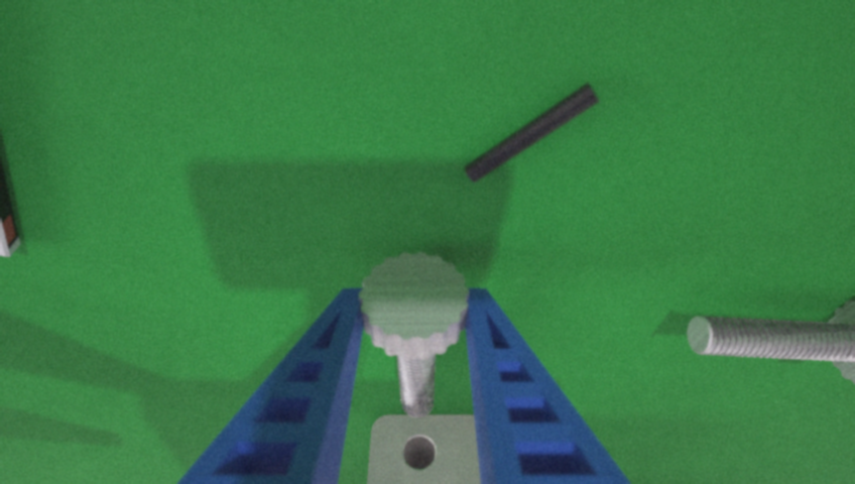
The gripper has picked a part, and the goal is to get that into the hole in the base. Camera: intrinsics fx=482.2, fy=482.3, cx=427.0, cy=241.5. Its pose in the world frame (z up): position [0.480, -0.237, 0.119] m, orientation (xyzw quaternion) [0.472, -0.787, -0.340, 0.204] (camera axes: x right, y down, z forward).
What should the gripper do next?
It's lined up and straight, so guide it straight in.
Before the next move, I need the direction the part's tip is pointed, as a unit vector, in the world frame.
[-0.88, 0.47, 0.00]
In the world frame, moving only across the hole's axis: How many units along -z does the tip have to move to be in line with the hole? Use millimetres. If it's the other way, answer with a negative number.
0
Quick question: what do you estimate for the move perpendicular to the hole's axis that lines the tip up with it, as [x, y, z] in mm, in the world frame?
[0.0, 0.0, -0.4]
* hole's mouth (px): (419, 451)
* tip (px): (417, 402)
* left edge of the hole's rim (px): (403, 452)
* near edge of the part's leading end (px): (418, 418)
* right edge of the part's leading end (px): (433, 401)
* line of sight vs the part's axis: 24.9 degrees
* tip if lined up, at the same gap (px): (417, 401)
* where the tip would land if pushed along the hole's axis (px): (419, 453)
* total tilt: 0.1 degrees
